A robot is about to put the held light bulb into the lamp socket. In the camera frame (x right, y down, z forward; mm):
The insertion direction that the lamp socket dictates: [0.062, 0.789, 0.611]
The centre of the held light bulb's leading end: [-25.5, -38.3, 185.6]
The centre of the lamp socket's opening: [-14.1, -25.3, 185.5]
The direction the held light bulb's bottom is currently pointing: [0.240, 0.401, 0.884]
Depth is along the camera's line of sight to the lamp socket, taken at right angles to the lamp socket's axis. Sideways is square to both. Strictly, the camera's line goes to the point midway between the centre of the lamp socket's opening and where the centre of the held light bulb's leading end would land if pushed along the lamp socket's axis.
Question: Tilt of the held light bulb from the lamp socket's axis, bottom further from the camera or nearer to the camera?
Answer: Further
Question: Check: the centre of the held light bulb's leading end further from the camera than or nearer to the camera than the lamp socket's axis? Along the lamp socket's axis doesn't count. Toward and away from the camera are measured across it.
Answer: Further
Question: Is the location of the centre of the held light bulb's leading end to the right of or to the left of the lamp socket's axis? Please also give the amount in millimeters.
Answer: Left, 9.4 mm
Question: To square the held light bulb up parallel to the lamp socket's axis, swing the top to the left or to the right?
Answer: Right
